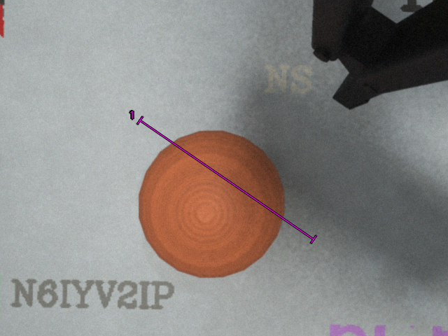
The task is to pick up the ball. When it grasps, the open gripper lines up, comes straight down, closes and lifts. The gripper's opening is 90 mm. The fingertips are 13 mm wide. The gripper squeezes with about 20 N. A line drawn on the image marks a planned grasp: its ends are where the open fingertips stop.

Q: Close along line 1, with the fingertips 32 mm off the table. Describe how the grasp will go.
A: It's held firmly, and lifts cleanly.
